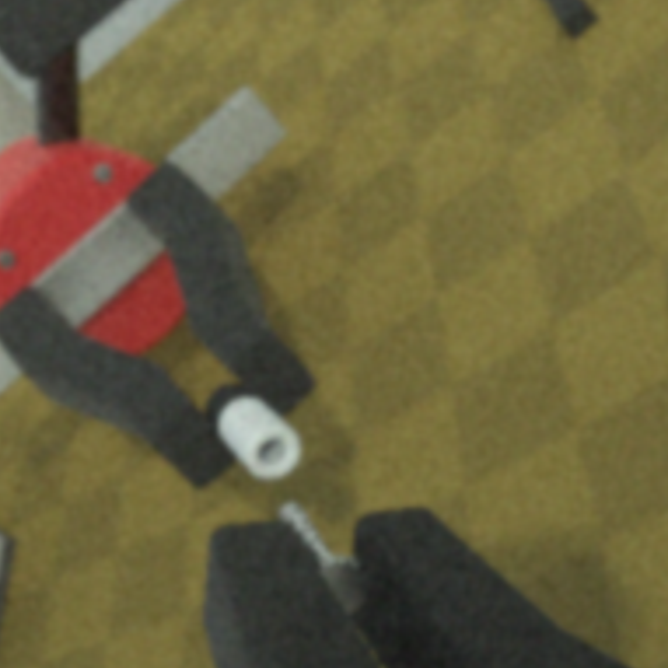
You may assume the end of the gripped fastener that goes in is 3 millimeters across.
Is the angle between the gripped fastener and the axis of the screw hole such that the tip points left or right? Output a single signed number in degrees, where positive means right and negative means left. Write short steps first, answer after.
Tip at [290, 514]
20 mm back along its center line: [334, 587]
If it were straight, that would be at [354, 585]
The difference has a component of 19.7 px left
At about 9.08 px/mm, that's 19.7 / 9.08 = 2.2 mm
Its back end leans asin(2.2 / 20) = 6° that way, so its tip points right
Final answer: 6
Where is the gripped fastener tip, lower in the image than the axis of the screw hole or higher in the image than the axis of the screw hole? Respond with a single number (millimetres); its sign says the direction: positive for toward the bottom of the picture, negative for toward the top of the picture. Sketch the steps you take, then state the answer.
Tip at [290, 514], screw hole at [274, 453]
Gap along the axis ≈ 31.9 mm
Pushed straight in, it lands at [217, 429]
Its miss has a component of 29.7 px toward the top of the picture
Scale that way ≈ 6.23 px/mm
Offset = 29.7 / 6.23 = 4.8 mm
Final answer: -4.8
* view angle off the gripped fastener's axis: 28°
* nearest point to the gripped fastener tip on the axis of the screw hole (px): [357, 538]
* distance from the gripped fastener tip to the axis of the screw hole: 10.1 mm
